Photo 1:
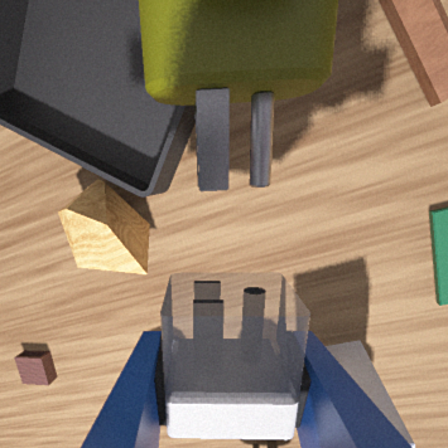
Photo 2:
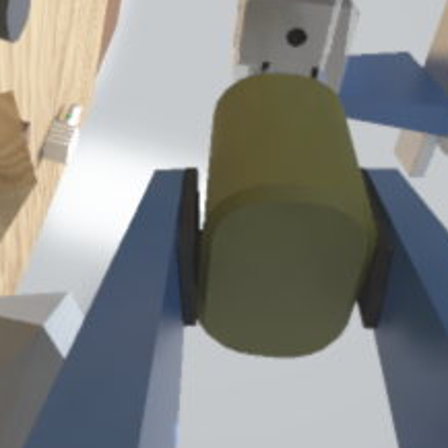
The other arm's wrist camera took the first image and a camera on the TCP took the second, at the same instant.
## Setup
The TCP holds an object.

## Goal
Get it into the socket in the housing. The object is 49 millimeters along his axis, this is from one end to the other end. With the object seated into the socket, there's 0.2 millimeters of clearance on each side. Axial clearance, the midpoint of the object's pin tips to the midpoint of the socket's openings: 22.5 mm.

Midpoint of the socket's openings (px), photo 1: (229, 290)
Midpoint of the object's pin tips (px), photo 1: (234, 188)
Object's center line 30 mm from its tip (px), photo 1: (235, 28)
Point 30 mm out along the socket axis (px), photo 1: (233, 151)
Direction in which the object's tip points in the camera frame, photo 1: [0.05, 0.93, 0.36]
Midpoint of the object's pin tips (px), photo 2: (268, 98)
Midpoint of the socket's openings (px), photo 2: (292, 58)
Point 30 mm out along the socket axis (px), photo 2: (305, 125)
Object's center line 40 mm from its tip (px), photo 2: (276, 241)
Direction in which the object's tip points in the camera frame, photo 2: [0.07, -0.55, 0.83]
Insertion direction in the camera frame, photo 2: [0.06, -0.53, 0.84]
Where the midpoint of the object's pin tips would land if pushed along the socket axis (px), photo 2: (263, 51)
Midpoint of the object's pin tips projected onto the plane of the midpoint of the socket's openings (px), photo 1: (231, 280)
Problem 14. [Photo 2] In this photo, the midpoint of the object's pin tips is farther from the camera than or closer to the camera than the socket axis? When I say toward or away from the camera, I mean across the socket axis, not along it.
Closer
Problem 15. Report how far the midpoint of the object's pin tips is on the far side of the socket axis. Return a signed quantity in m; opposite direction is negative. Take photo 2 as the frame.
-0.0031
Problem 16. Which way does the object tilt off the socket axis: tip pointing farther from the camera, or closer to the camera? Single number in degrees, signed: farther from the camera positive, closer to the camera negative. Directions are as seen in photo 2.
-1
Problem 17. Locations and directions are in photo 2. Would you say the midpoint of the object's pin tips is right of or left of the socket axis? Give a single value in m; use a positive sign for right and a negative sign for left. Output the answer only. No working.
-0.0068
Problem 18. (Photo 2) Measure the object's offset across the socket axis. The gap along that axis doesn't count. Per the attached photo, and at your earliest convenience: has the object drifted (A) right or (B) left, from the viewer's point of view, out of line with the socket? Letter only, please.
B
